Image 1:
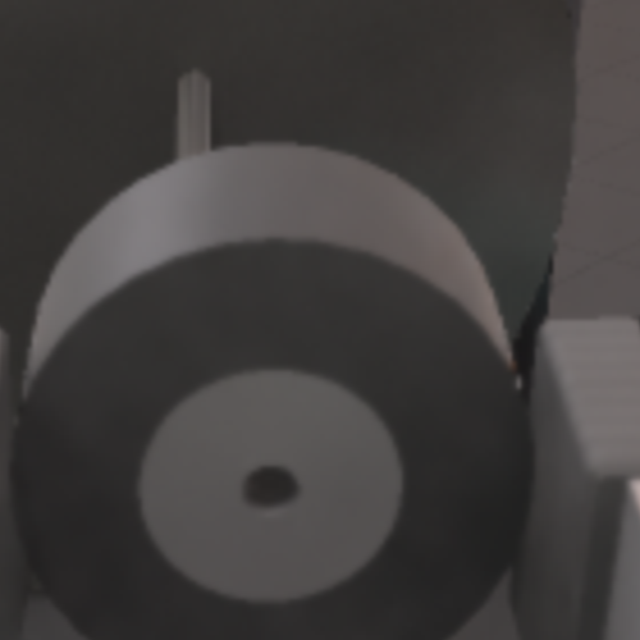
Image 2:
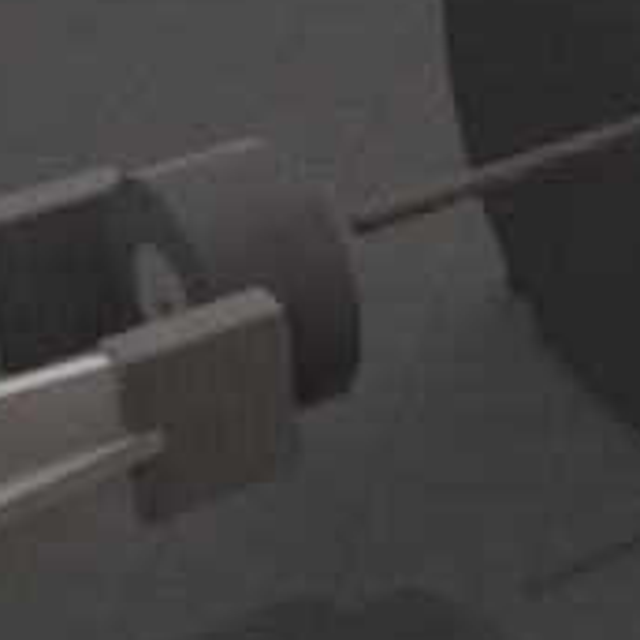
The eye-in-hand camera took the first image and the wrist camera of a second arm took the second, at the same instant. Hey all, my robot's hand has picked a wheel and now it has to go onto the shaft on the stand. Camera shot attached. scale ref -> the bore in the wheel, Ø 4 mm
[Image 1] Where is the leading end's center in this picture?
(264, 372)
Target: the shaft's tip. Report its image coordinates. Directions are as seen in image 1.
(187, 305)
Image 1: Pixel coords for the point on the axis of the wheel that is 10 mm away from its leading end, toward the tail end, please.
(267, 431)
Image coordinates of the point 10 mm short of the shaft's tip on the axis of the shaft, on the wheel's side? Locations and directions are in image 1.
(185, 357)
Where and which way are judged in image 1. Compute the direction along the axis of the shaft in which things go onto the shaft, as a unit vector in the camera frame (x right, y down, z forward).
[0.04, -0.59, 0.80]
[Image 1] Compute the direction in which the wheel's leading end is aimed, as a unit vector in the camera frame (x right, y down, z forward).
[0.04, -0.59, 0.80]
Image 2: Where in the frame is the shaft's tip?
(354, 223)
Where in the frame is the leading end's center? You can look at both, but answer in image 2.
(295, 268)
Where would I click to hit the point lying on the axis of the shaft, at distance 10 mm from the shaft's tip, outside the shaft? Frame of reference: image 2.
(290, 244)
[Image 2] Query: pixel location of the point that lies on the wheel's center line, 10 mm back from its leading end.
(228, 291)
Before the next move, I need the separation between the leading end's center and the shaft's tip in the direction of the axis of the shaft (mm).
12.6
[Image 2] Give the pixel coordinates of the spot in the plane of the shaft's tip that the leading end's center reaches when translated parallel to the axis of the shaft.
(377, 240)
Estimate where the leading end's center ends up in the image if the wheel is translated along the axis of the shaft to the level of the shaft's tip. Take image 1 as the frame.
(261, 306)
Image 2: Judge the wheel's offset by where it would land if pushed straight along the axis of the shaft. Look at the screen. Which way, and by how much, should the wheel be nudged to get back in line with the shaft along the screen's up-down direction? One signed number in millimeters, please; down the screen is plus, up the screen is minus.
-3.2 mm
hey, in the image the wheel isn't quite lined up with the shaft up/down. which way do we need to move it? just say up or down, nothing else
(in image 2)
up
